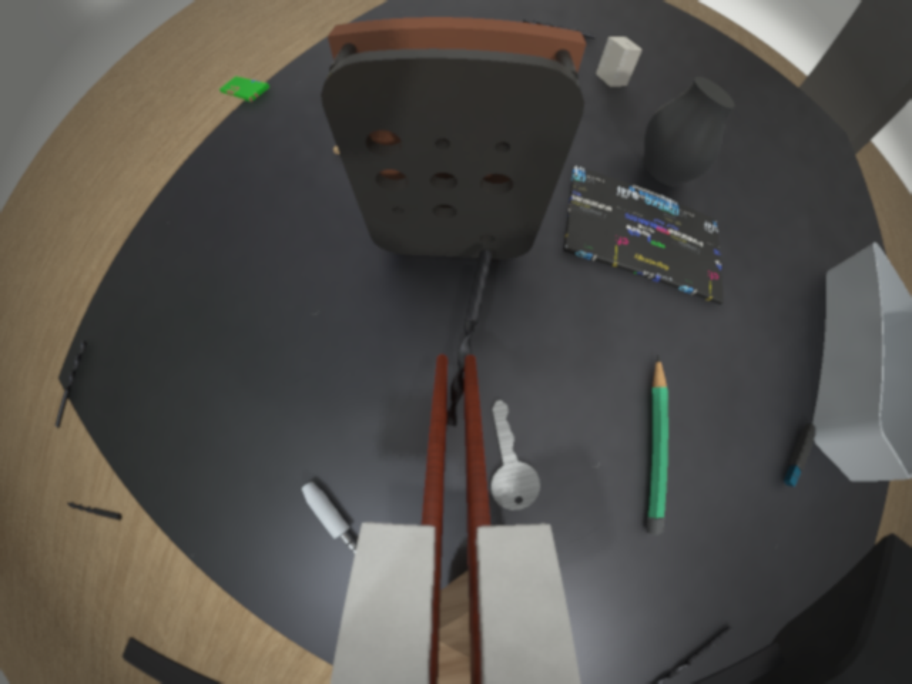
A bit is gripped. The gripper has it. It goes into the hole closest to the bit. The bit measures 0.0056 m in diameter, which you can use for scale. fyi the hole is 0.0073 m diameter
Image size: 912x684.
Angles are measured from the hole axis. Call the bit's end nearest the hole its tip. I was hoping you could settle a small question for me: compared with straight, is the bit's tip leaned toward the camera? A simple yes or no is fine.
No
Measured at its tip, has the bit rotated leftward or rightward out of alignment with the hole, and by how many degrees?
Rightward, 8°
